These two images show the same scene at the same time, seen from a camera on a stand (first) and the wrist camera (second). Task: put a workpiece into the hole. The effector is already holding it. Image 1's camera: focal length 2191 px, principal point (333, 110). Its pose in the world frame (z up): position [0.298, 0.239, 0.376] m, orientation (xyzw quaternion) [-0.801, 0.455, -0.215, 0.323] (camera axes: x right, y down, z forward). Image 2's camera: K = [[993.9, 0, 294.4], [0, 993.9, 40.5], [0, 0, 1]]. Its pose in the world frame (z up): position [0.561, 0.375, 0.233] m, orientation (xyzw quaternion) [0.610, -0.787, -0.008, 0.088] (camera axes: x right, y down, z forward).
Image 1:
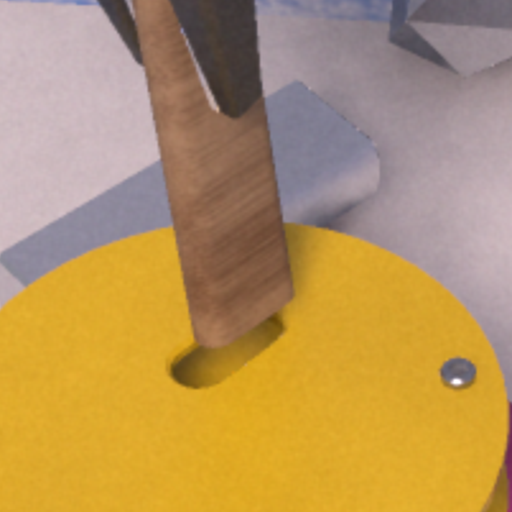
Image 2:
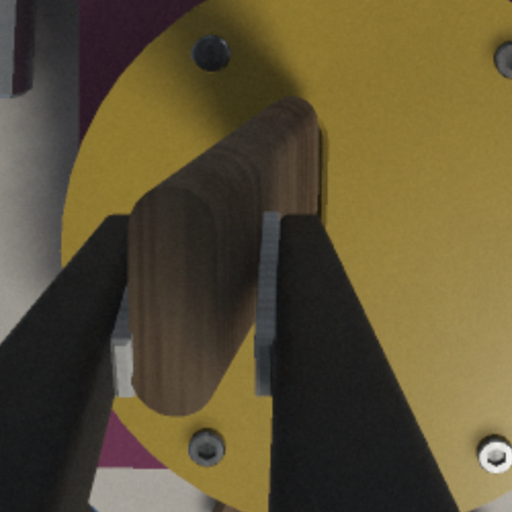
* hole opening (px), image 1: (227, 342)
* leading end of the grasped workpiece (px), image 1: (244, 314)
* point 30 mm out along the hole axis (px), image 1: (214, 216)
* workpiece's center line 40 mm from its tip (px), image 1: (212, 122)
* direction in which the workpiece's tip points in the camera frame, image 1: [0.12, 0.85, 0.51]
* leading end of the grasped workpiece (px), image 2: (292, 162)
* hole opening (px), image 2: (290, 181)
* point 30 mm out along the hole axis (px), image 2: (287, 238)
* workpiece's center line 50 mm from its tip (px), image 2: (222, 244)
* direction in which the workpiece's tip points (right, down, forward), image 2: [0.16, -0.06, 0.99]
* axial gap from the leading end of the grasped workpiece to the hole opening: 4 mm
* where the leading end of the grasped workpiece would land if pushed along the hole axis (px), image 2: (292, 156)
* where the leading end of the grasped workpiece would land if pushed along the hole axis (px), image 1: (246, 330)
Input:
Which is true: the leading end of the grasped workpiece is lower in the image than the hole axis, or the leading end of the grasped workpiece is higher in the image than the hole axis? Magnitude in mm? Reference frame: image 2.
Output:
higher, 4 mm
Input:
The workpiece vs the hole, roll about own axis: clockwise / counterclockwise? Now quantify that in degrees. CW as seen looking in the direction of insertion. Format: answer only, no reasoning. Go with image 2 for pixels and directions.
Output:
counterclockwise, 1 degree
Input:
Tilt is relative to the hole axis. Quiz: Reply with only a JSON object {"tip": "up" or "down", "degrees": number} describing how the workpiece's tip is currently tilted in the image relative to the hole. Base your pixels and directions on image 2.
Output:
{"tip": "down", "degrees": 3}
